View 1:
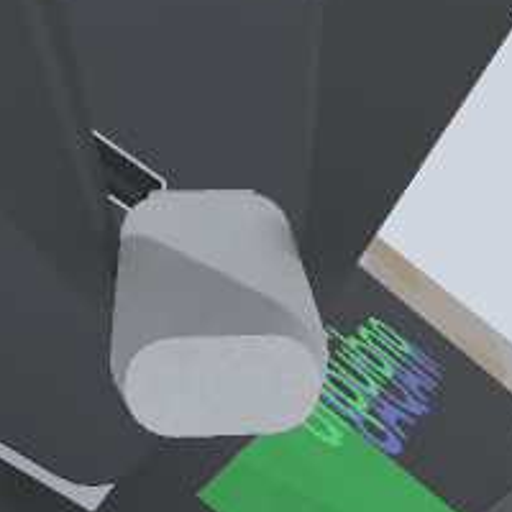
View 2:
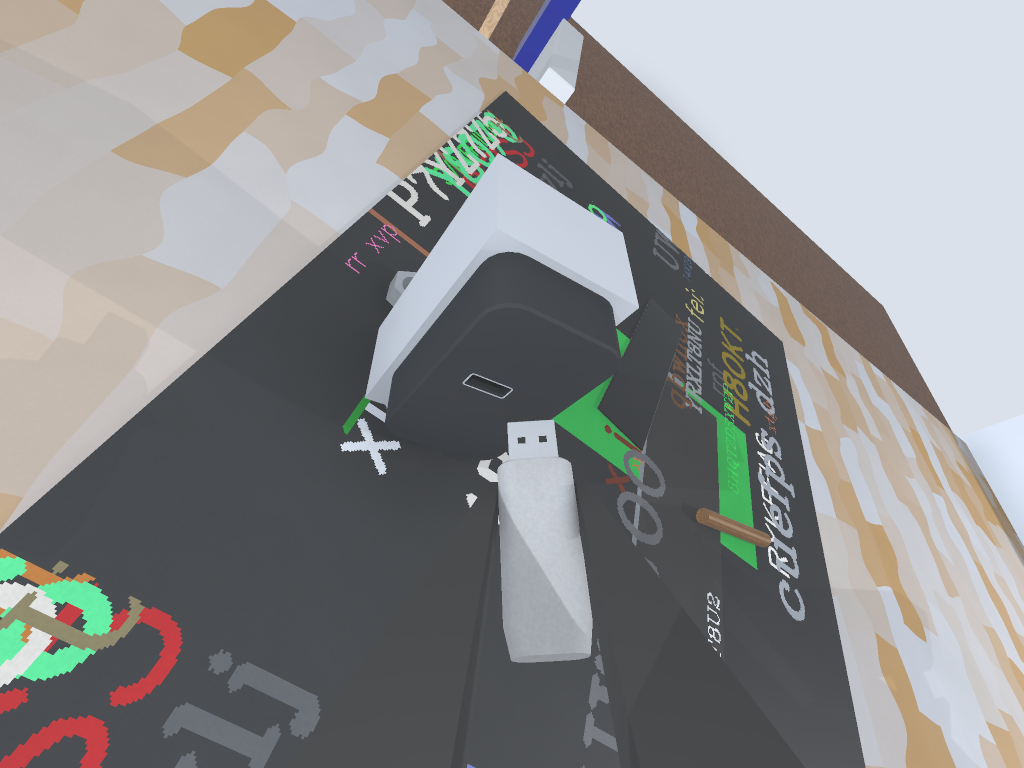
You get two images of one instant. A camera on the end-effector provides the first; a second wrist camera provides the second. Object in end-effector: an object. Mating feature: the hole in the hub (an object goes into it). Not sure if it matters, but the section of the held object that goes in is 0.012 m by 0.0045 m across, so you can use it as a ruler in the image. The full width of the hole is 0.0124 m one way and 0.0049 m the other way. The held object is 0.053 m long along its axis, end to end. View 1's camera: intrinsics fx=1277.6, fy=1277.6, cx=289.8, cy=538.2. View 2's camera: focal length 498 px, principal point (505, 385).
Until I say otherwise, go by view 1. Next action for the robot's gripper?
Tilt the object's rear end 3 degrees to the left, pivoting on its tip. Twist it 37 degrees clockwise, as seen from its rear end. Shift the object 11 mm to the left and 2 mm toward the top of the picture. Then slide it straight in.
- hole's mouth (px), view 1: (111, 170)
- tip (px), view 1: (202, 209)
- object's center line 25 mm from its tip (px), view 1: (210, 275)
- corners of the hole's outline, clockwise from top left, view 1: (78, 123), (164, 184), (142, 216), (56, 156)
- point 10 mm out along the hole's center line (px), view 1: (104, 192)
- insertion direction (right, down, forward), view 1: [-0.05, -0.50, 0.86]
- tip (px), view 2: (530, 425)
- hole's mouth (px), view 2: (488, 386)
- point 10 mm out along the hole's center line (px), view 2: (487, 417)
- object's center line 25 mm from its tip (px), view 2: (538, 517)
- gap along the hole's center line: 12 mm
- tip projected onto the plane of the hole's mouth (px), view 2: (529, 388)
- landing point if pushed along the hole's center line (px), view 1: (203, 182)
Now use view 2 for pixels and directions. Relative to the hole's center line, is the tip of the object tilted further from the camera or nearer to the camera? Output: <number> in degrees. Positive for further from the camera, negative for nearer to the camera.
1
